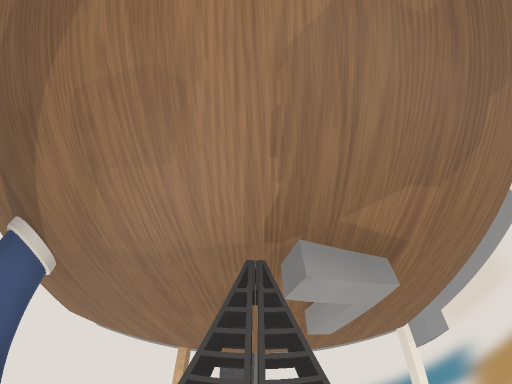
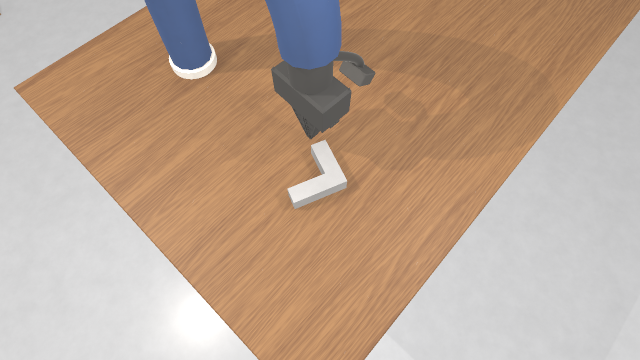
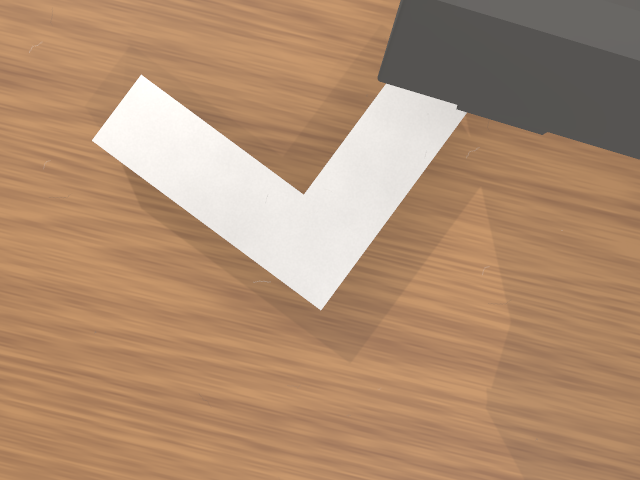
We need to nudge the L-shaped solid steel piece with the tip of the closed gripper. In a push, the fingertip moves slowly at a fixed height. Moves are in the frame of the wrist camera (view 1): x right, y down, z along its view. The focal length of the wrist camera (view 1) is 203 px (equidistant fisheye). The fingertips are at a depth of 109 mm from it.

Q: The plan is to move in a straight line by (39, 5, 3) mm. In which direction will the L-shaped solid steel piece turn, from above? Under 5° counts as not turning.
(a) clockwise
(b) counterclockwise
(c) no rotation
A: a

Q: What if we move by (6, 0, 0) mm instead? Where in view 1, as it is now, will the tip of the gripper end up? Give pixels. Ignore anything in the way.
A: (266, 269)

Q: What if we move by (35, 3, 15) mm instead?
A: (310, 263)
